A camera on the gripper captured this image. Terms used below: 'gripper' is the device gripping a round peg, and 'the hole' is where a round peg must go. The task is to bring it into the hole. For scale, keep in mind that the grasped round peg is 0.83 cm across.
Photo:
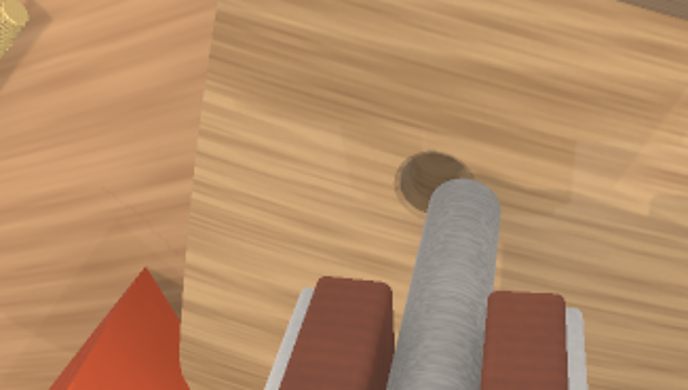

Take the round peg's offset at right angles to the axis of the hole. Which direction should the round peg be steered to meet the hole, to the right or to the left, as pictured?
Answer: It should be steered to the left.

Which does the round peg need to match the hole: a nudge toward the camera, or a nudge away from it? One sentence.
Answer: It needs a nudge toward the camera.

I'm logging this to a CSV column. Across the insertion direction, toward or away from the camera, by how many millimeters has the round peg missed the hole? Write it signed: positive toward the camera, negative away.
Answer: -0.7

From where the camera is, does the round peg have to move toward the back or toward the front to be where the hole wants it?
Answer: front
